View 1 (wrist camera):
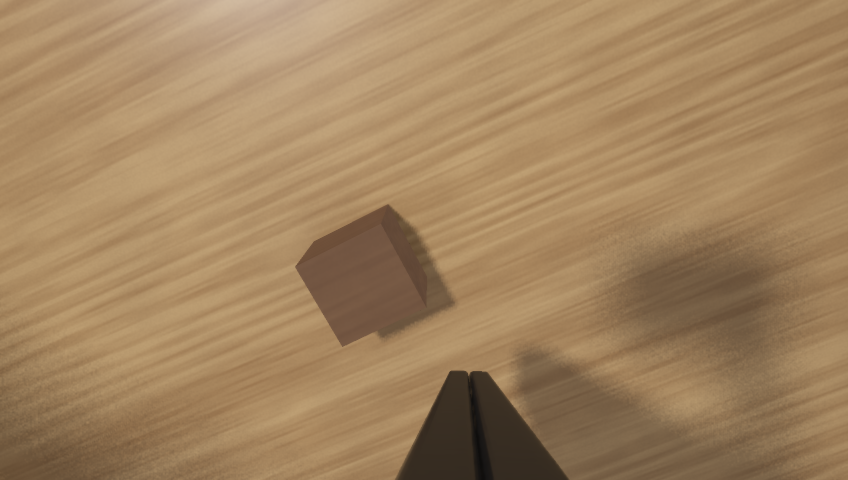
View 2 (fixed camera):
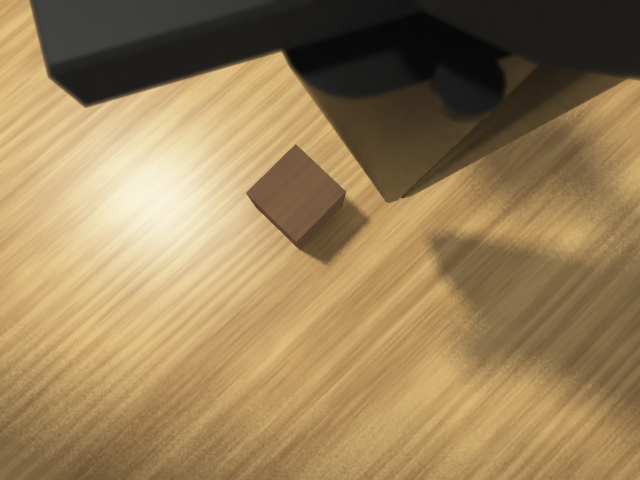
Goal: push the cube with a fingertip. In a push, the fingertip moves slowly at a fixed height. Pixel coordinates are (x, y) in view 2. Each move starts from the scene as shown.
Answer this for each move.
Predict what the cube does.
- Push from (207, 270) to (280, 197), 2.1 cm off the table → It slides, and turns clockwise by about 30° (seen from above).
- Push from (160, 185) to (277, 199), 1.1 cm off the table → It slides, and turns counterclockwise by about 10° (seen from above).
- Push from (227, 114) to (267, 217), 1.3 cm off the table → It slides, and turns counterclockwise by about 45° (seen from above).
